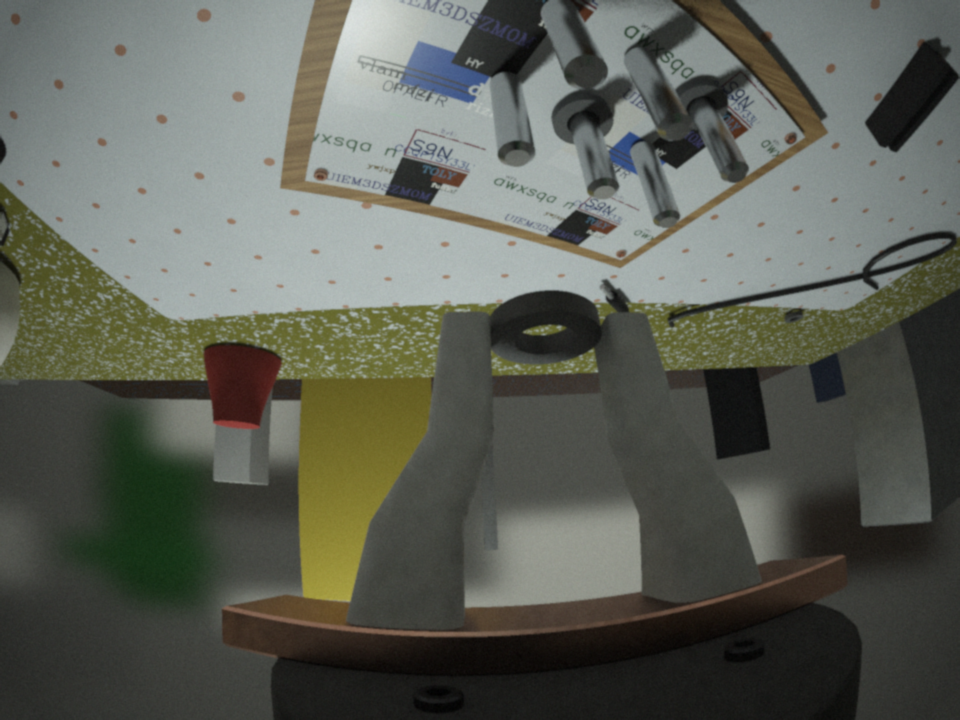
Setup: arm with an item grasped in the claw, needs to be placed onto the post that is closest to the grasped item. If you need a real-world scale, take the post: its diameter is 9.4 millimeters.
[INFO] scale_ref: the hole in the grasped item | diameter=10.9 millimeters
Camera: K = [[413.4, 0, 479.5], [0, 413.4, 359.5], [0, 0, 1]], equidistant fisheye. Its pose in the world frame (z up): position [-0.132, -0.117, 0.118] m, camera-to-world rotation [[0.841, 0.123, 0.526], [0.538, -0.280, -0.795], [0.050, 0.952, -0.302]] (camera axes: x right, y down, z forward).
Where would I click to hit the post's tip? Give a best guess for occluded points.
(517, 158)
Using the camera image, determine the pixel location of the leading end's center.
(543, 320)
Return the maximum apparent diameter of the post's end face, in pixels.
25 px
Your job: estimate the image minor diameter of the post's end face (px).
17 px
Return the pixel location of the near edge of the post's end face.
(515, 149)
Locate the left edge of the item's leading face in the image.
(488, 326)
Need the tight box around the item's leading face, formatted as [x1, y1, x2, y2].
[488, 289, 598, 345]
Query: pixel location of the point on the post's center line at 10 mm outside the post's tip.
(521, 188)
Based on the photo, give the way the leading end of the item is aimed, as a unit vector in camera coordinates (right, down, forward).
[-0.02, -0.91, 0.42]
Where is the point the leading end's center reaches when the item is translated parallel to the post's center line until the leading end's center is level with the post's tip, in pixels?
(519, 143)
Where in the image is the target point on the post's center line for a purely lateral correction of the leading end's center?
(539, 331)
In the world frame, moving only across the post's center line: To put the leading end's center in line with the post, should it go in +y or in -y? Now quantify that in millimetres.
-y, 4.4 mm
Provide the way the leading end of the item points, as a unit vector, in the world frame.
[0.09, -0.10, -0.99]
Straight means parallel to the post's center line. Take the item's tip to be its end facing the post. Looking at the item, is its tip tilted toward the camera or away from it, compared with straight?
away
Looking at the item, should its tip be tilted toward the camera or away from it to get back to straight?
toward
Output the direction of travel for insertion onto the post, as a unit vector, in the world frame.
[0.00, 0.00, -1.00]
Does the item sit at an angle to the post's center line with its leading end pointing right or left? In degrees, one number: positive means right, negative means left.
0
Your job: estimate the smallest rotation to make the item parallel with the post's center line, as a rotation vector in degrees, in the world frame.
[6, 5, 0]
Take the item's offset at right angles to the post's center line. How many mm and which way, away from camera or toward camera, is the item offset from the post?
5.1 mm toward the camera.
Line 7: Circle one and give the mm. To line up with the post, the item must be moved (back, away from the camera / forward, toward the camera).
Back, away from the camera, 5.1 mm
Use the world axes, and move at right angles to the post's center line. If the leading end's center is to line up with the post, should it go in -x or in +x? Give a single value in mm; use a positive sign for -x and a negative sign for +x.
-2.7
